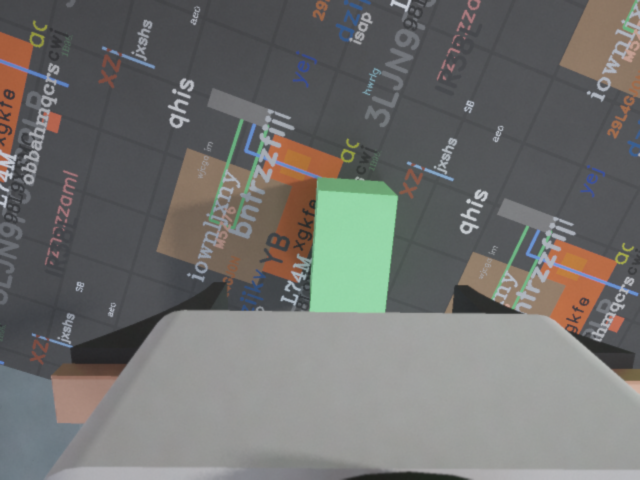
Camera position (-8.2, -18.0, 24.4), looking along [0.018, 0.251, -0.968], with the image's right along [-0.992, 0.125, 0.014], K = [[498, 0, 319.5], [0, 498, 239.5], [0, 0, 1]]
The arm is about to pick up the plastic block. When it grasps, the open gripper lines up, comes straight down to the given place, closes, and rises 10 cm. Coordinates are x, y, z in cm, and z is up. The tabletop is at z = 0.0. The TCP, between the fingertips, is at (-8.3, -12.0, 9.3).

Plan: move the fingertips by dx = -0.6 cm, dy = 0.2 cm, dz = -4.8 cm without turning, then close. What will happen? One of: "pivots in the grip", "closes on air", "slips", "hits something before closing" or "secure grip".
closes on air
